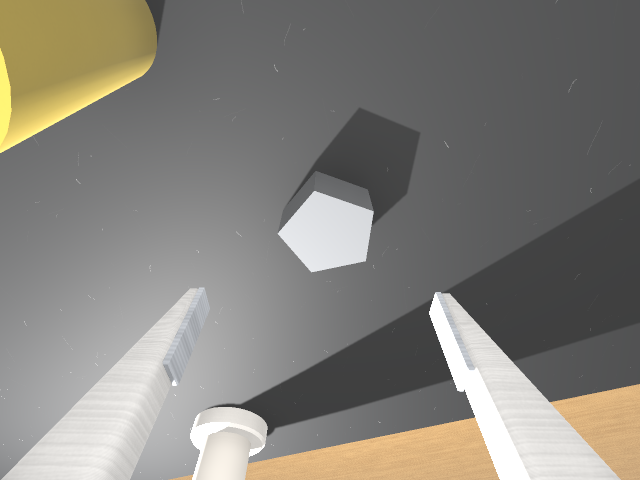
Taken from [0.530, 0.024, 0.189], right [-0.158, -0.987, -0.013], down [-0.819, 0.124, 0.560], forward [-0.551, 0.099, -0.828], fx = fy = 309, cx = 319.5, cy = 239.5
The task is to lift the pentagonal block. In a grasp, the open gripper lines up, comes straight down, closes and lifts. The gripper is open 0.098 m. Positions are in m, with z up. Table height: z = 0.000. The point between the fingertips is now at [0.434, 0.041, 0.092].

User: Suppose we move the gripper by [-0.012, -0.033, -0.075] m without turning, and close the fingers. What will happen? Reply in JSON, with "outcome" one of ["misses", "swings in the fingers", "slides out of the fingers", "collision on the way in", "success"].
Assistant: {"outcome": "collision on the way in"}

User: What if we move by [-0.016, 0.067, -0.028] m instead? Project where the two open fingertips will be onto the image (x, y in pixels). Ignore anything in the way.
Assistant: [120, 295] and [294, 299]

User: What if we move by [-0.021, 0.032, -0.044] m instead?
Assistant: [193, 276] and [355, 279]
